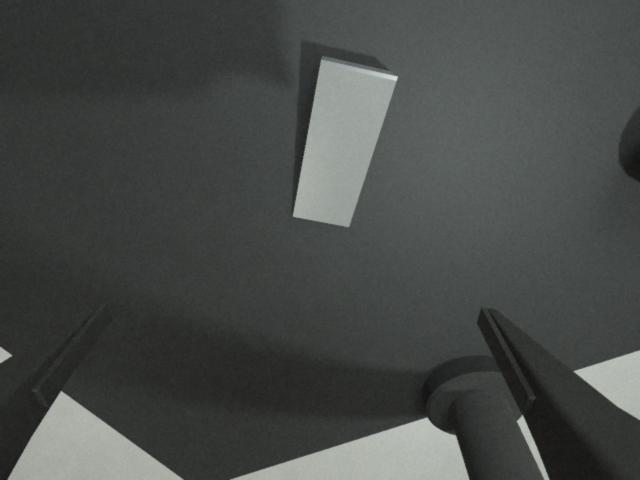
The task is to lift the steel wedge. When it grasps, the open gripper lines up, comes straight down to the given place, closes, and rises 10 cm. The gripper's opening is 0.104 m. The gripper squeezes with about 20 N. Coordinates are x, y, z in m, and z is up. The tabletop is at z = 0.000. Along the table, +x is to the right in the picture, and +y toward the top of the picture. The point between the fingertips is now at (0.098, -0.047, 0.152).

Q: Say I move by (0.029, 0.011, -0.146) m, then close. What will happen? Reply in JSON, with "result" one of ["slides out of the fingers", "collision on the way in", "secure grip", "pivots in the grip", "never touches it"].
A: {"result": "secure grip"}

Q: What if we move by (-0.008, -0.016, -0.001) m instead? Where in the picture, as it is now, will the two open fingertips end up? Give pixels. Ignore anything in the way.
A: (100, 349) and (439, 354)

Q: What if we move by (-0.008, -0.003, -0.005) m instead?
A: (93, 306) and (441, 309)

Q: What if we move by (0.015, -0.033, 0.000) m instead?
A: (184, 388) and (504, 393)

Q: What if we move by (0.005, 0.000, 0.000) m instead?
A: (127, 311) and (496, 315)

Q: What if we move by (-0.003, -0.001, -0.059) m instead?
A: (176, 219) and (421, 221)

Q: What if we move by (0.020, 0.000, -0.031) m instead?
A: (211, 253) and (505, 255)

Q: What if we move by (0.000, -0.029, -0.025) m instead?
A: (165, 325) and (438, 328)
